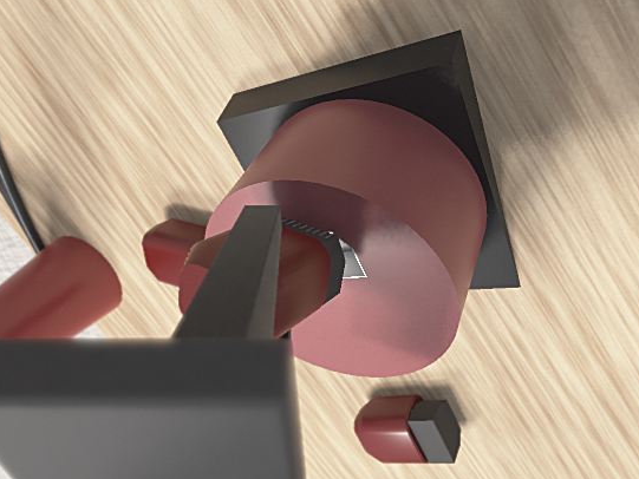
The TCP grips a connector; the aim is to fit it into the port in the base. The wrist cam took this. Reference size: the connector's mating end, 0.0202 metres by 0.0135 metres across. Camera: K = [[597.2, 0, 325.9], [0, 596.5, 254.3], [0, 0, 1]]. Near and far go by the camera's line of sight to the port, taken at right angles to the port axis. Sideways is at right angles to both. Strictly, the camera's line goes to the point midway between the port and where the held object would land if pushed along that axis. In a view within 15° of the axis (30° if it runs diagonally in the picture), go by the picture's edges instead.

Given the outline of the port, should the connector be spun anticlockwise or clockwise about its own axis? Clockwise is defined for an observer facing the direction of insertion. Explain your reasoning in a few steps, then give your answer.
Across its tip, its midline runs from (303, 278) to (311, 226)
Matched to the port, that would run from (313, 280) to (301, 224)
So it's rolled about 23° clockwise
=> Anticlockwise
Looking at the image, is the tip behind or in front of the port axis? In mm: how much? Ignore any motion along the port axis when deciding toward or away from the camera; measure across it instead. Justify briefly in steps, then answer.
Tip at (307, 252), port at (317, 257)
Gap along the axis ≈ 3.8 mm
Pushed straight in, it lands at (313, 242)
Its miss has a component of 11.1 px toward the viewer
Scale that way ≈ 2.76 px/mm
Offset = 11.1 / 2.76 = 4.0 mm
=> 4.0 mm in front
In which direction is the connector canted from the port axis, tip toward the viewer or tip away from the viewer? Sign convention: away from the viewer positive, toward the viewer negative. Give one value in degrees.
19
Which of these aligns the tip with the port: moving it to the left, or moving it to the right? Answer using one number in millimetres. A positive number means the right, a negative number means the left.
2.6
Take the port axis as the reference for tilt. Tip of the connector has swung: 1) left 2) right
2
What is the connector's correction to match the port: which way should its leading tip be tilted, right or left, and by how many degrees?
Left, 17 degrees
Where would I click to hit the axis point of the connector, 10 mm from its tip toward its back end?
(284, 265)
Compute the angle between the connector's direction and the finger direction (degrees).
37
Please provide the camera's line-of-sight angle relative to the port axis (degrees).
49
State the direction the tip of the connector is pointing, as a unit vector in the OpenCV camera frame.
[0.48, -0.27, 0.84]
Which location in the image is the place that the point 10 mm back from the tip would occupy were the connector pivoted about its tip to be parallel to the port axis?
(290, 282)
